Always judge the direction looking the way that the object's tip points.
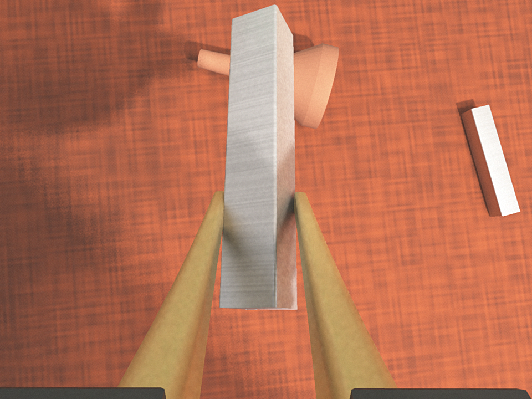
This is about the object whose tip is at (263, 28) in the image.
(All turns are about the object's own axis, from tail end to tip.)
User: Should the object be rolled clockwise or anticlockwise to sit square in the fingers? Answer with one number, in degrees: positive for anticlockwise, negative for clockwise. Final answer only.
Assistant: -25.0
